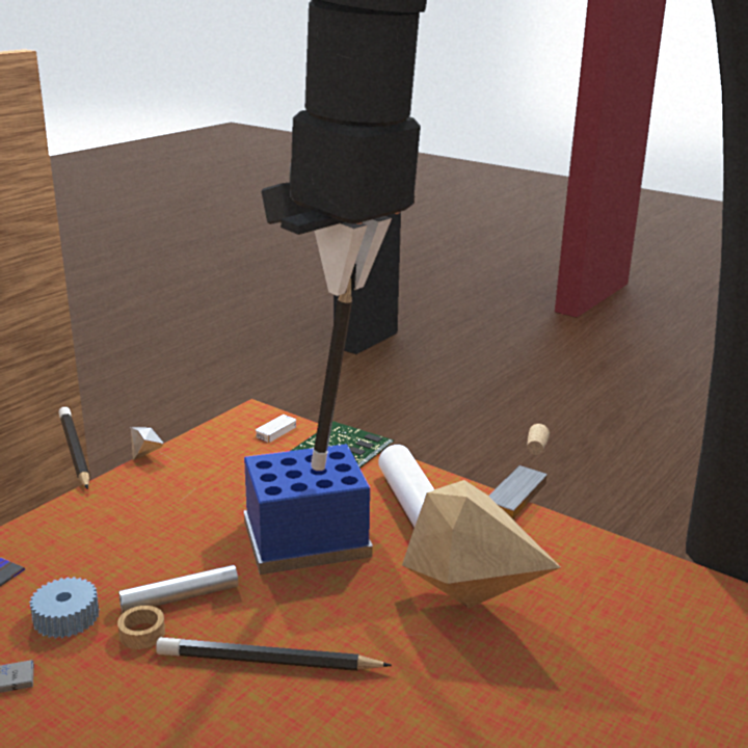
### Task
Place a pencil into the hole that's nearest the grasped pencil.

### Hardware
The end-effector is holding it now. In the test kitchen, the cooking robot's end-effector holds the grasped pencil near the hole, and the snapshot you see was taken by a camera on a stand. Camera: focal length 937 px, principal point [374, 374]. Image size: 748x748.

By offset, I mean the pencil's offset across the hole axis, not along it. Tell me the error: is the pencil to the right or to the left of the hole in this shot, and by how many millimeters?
To the left, 4.6 millimeters
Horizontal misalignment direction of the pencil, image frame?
left
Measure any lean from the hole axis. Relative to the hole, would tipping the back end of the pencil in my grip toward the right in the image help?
No
